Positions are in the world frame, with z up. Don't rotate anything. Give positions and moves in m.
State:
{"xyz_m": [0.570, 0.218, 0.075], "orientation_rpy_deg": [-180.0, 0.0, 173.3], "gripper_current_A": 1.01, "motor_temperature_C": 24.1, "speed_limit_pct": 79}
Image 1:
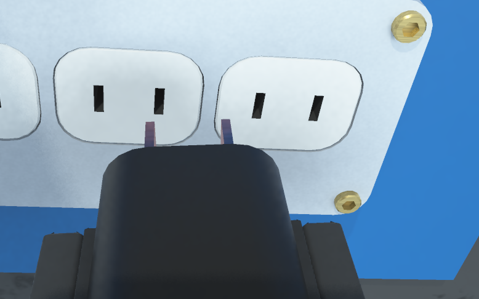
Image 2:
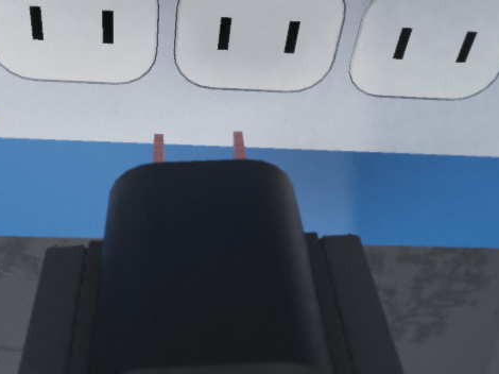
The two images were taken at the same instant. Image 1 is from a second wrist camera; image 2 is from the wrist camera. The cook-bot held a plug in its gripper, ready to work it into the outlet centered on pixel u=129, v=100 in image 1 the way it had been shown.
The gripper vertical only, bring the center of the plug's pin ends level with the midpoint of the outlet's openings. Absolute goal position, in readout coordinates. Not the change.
[0.570, 0.218, 0.053]
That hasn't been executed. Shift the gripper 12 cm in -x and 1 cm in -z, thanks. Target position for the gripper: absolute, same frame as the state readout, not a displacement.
[0.450, 0.218, 0.065]
